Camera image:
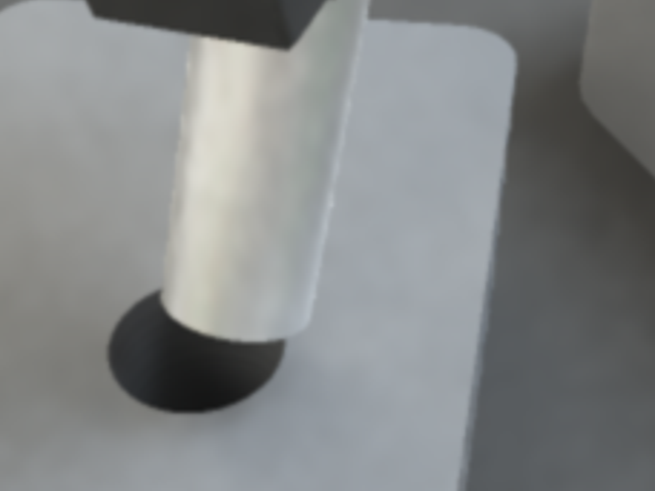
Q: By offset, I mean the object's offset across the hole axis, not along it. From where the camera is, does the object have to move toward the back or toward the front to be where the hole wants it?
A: back
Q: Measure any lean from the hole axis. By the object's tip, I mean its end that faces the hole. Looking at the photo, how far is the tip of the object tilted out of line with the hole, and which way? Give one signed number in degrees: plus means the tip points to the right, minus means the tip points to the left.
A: -15°
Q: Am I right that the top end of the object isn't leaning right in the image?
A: No
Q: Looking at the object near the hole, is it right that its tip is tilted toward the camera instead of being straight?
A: Yes
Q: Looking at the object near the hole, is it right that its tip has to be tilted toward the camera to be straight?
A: No
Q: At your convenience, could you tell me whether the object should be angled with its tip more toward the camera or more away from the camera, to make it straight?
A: Away
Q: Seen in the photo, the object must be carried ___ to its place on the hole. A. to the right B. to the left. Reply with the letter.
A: B
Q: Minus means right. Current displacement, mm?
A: -4 mm
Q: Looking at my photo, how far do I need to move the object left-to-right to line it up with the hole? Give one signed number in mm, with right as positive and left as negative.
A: -4 mm
